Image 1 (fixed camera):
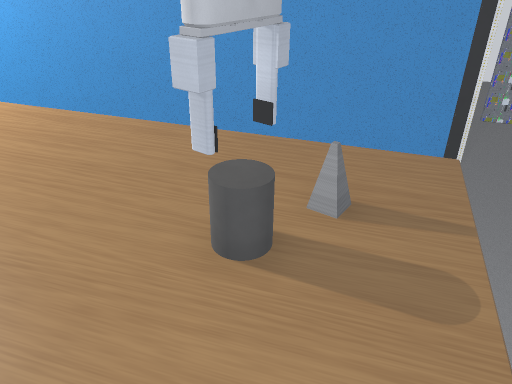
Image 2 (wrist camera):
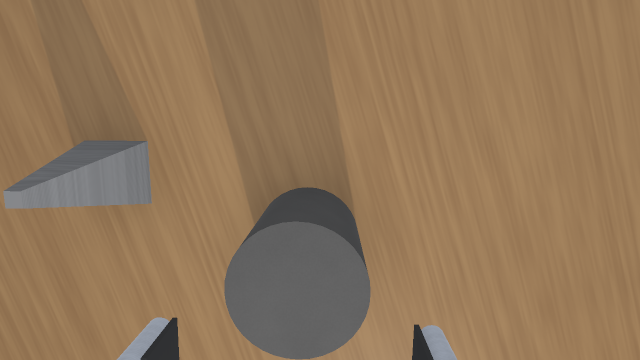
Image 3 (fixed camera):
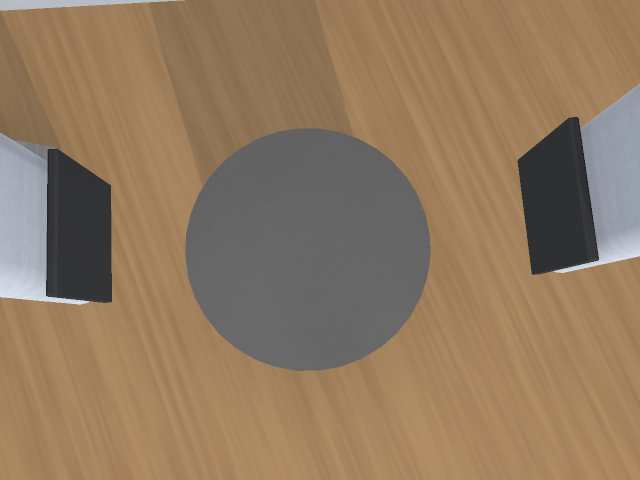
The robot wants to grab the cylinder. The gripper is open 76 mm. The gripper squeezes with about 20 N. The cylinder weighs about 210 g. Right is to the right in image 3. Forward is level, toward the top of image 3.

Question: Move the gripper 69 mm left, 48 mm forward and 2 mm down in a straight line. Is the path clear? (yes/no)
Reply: yes
